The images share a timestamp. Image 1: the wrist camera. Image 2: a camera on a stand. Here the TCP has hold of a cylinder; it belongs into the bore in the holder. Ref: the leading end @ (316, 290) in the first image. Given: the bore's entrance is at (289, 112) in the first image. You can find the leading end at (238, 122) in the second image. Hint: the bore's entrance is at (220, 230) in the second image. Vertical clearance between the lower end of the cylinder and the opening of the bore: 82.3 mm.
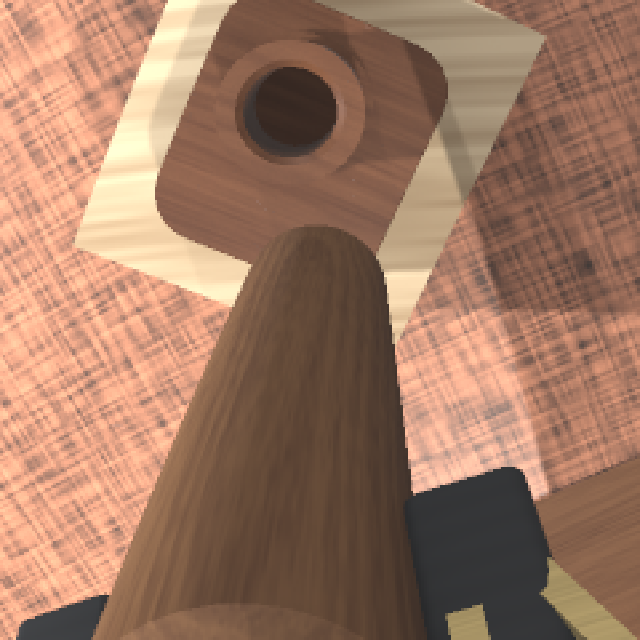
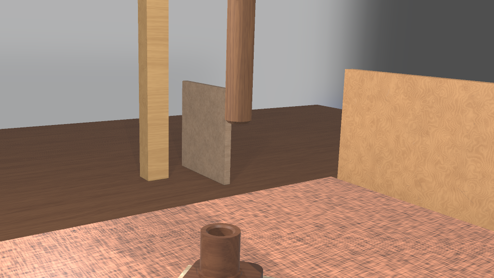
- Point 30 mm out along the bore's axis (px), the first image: (279, 122)
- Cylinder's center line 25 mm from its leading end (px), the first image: (309, 340)
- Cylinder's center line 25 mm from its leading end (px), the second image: (239, 84)
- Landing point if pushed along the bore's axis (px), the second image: (234, 240)
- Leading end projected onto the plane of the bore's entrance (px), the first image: (329, 202)

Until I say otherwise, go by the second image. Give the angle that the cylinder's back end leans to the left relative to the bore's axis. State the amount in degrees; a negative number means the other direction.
0

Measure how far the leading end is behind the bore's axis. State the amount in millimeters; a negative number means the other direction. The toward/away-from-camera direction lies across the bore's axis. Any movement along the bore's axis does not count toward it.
-16.9

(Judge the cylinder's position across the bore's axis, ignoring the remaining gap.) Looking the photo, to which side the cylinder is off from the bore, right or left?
Right
